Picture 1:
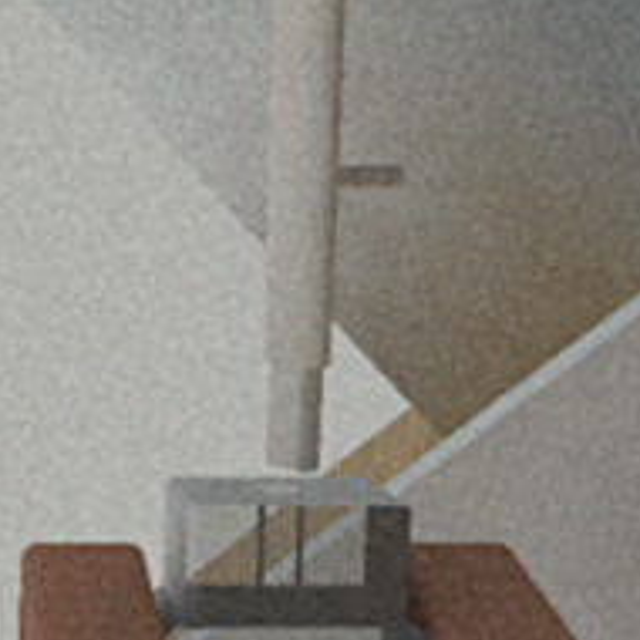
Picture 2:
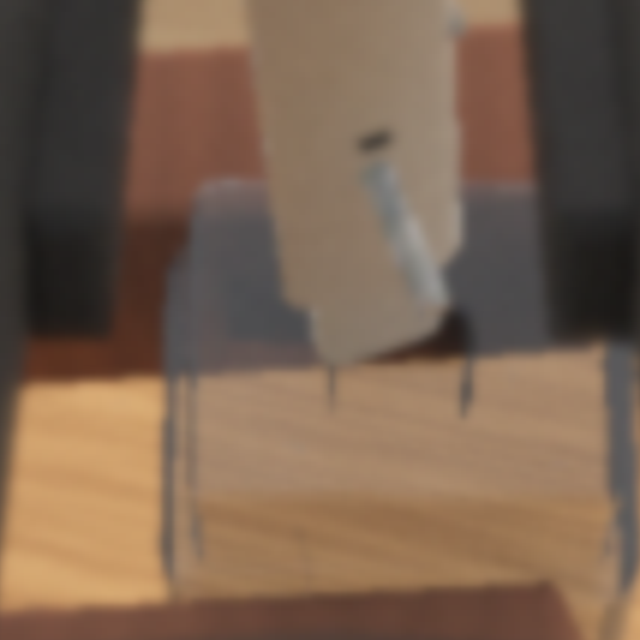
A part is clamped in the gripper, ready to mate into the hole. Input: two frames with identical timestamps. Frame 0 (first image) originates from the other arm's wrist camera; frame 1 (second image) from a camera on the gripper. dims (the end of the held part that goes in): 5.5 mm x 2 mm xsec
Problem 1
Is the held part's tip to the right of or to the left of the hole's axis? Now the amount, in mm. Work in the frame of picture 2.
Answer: 1 mm left
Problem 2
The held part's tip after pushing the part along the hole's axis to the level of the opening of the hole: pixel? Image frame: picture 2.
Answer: (377, 346)
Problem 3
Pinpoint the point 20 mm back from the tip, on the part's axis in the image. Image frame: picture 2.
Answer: (360, 132)
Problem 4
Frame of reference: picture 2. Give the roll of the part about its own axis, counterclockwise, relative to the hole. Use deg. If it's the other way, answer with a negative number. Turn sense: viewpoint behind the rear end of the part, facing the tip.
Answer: 21.0
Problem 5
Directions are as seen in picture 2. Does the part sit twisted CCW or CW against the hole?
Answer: It sits twisted 21.0° CCW.
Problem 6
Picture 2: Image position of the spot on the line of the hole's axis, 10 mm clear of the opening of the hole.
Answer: (407, 242)
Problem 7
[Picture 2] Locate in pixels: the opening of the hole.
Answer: (403, 335)
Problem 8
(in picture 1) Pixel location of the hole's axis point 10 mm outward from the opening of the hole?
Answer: (286, 345)
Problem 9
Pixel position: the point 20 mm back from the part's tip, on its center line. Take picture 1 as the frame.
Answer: (303, 171)
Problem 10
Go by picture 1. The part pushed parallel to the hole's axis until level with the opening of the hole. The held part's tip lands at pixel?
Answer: (291, 491)
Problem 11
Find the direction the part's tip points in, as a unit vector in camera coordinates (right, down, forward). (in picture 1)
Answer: [0.00, 0.97, 0.23]
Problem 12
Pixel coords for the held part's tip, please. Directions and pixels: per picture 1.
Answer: (292, 467)
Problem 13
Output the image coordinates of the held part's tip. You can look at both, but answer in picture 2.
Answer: (378, 331)
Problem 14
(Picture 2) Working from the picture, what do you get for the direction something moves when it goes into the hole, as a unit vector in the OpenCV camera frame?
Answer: [0.02, 0.51, 0.86]
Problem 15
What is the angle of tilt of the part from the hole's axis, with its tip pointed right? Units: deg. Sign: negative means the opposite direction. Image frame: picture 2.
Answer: 2.6
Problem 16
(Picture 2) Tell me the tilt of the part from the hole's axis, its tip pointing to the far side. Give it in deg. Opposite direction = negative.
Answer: 0.3
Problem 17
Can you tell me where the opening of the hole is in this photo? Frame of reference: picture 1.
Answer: (282, 489)
